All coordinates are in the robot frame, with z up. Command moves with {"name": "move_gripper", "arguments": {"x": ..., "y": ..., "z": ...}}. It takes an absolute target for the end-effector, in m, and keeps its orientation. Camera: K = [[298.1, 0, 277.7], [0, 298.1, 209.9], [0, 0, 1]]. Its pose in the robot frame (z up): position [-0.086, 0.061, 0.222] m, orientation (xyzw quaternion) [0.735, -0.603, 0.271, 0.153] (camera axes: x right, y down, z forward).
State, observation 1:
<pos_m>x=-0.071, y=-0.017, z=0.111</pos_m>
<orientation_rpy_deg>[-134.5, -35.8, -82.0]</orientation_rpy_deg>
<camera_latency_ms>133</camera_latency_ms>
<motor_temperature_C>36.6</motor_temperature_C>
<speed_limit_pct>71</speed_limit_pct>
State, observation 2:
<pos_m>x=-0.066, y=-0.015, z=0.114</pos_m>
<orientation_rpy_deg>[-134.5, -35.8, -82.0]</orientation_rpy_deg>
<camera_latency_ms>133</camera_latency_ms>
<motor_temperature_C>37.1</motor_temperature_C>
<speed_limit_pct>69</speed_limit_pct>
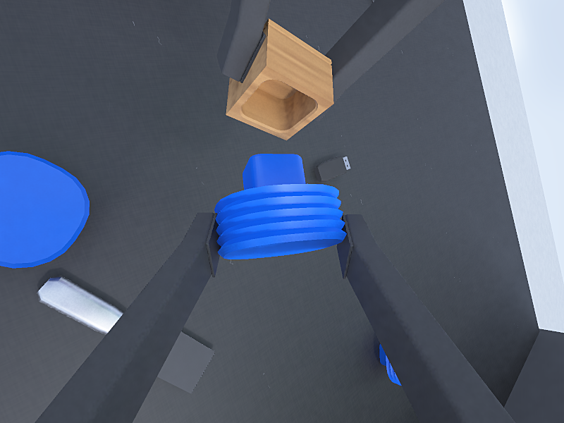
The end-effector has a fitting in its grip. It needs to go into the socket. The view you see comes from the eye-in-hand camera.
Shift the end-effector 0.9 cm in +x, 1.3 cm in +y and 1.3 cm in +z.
{"name": "move_gripper", "arguments": {"x": -0.057, "y": -0.002, "z": 0.127}}
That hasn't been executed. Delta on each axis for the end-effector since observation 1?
x=0.005, y=0.002, z=0.003
